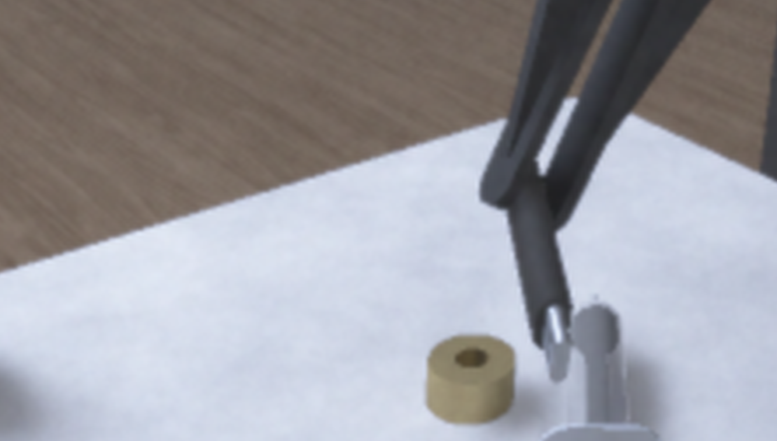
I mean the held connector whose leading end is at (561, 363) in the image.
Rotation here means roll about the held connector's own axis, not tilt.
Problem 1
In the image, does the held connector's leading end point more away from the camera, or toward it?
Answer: toward
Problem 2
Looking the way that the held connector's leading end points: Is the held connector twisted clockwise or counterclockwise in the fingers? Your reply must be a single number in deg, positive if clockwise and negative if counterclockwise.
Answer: 30.5
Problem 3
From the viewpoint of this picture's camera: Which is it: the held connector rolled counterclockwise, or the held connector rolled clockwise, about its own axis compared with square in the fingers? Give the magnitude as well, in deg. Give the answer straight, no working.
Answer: counterclockwise, 30.5°
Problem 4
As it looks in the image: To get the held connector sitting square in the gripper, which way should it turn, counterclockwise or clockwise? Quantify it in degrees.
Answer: clockwise, 30.5°
